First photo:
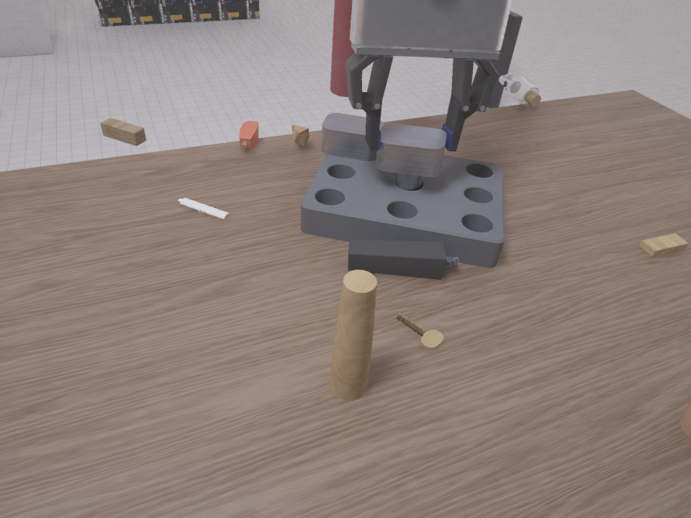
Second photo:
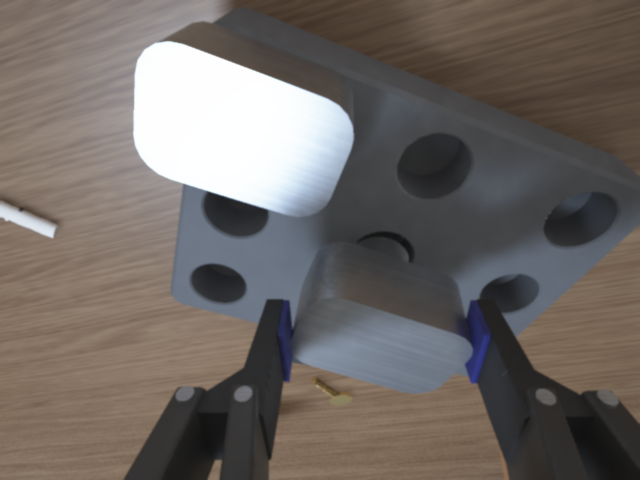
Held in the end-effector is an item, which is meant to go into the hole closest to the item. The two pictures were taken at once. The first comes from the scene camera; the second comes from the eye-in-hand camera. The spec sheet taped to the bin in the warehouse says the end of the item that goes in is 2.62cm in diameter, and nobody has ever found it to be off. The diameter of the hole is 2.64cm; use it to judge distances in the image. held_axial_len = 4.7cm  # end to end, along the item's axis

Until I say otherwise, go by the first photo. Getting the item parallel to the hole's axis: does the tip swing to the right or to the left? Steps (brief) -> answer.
Tip at [407, 182]
30 mm back along its center line: [410, 153]
If it were straight, that would be at [412, 153]
The difference has a component of 1.6 px to the left
At about 1.13 px/mm, that's 1.6 / 1.13 = 1.4 mm
Its tail end leans asin(1.4 / 30) = 3° that way, so its tip points to the right
So: Left
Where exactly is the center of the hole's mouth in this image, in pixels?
[408, 182]
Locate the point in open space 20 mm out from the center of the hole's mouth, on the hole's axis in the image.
[412, 163]
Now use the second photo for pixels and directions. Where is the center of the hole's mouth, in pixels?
[382, 256]
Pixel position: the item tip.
[378, 259]
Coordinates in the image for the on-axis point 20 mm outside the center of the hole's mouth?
[385, 289]
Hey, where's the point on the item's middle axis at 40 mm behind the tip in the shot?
[378, 333]
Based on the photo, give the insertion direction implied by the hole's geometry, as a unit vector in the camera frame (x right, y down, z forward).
[0.05, -0.64, 0.77]
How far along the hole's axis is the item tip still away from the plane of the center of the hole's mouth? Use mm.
0.8 mm
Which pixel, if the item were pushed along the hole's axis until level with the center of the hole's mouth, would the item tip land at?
[378, 258]
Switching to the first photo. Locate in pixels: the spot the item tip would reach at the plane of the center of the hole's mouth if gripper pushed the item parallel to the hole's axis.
[407, 183]
